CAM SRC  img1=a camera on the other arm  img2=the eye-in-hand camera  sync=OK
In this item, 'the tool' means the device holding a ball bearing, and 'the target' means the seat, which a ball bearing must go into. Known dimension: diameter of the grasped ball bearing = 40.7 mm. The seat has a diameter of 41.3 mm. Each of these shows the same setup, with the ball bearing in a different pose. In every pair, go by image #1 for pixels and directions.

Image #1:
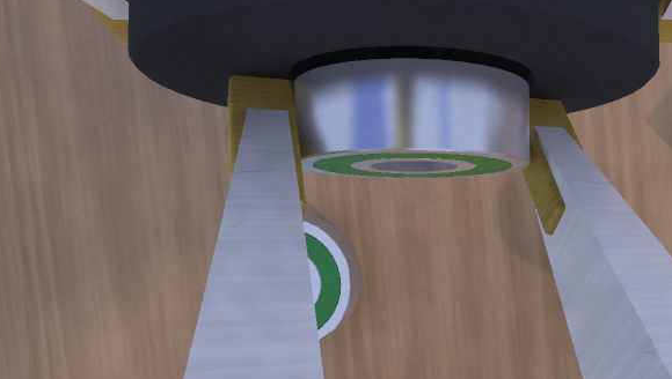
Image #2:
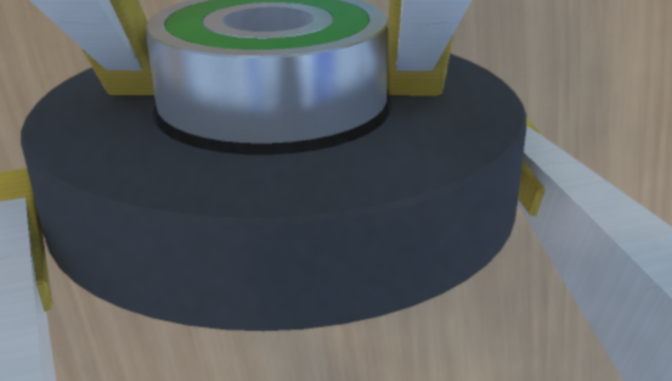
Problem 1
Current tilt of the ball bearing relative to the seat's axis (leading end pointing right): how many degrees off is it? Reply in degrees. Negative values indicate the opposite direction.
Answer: 0

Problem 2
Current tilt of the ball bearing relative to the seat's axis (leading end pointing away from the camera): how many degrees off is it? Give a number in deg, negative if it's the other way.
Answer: 0

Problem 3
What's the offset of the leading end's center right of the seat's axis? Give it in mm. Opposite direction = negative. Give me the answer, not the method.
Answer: 0.0

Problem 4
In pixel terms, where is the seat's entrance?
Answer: (413, 80)

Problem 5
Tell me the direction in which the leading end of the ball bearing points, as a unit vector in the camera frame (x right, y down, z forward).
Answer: [-0.01, -1.00, 0.05]

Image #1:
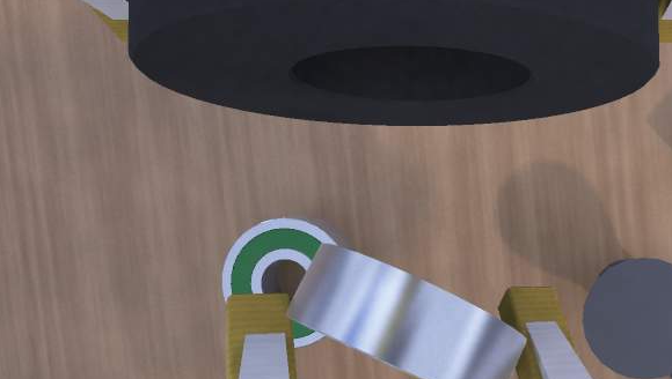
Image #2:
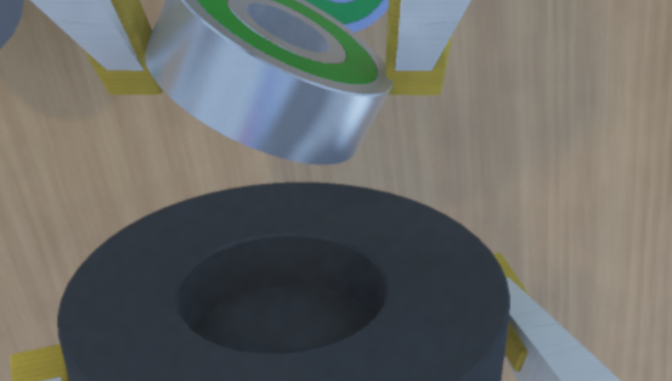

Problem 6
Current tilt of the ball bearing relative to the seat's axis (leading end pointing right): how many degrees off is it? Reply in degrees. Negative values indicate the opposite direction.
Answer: 26

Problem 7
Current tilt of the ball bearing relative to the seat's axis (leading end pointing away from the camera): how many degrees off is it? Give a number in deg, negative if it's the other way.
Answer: 9

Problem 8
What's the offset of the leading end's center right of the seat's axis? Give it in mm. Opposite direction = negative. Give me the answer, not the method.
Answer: 1.7

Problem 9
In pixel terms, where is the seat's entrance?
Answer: (413, 80)

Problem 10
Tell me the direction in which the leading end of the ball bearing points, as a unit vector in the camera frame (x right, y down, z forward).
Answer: [0.41, -0.88, 0.22]

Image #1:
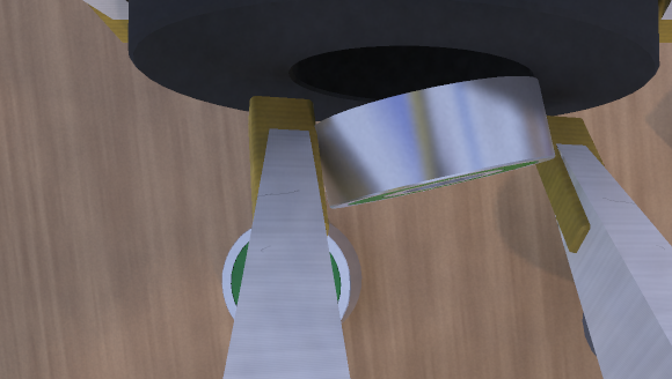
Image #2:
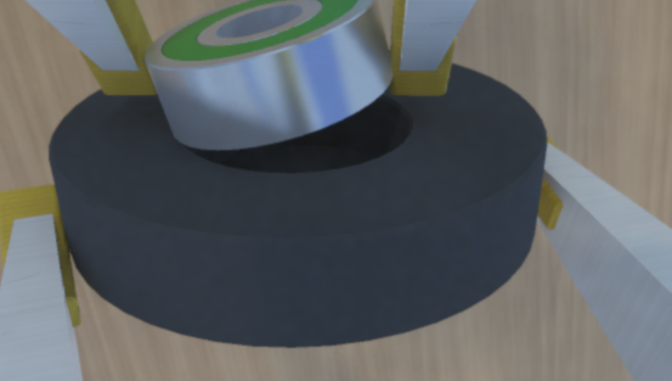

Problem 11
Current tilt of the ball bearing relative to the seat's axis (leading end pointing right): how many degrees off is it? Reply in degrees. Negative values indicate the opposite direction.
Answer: -13

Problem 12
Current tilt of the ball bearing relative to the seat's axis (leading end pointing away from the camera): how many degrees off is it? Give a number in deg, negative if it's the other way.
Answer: -3

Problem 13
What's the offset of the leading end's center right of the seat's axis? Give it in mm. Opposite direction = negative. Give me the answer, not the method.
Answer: 2.2

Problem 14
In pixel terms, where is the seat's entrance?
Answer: (413, 80)

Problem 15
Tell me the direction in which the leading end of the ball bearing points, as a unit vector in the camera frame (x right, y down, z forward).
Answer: [-0.22, -0.97, -0.02]

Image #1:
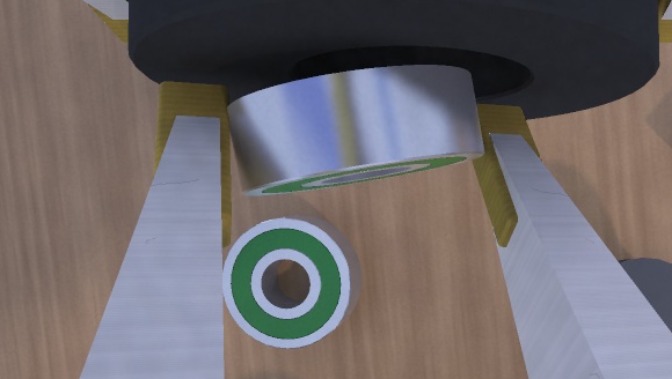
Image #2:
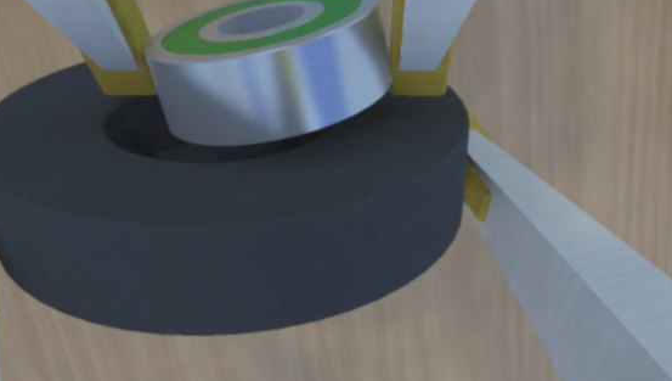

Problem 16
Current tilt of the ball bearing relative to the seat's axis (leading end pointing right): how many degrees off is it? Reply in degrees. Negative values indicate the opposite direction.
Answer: -10

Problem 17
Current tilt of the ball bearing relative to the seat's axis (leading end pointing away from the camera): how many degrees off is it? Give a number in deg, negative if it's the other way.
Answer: -3

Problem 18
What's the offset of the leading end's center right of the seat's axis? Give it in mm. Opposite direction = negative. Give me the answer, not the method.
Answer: -10.4

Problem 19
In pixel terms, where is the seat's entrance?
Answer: (413, 80)

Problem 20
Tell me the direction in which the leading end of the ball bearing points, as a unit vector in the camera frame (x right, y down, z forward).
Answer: [-0.17, -0.98, -0.02]
